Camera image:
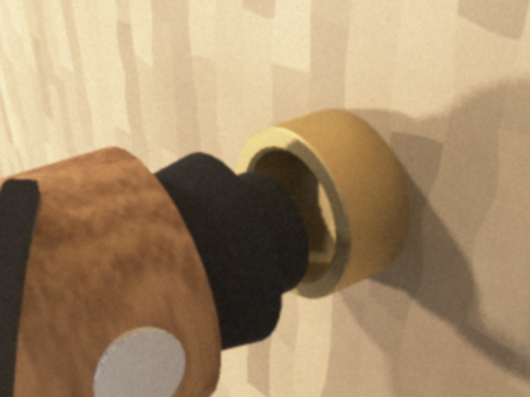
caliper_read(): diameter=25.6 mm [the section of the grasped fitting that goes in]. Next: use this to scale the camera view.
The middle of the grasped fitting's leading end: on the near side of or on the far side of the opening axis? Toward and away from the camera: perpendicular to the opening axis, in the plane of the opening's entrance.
far side

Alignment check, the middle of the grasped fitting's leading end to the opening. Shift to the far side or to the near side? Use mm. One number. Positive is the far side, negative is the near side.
-1

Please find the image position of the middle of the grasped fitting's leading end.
x=269, y=230

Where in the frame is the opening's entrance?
x=285, y=216

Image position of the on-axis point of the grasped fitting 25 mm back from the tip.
x=161, y=272

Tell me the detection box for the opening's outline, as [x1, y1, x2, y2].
[246, 151, 331, 278]

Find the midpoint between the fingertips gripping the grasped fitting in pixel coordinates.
x=41, y=309

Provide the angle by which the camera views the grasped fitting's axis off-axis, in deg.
58

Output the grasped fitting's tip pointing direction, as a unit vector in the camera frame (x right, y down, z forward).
[0.87, -0.34, 0.36]

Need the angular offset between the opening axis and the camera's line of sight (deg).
56

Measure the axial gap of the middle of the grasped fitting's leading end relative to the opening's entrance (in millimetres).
4

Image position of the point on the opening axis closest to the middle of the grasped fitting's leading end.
x=270, y=222
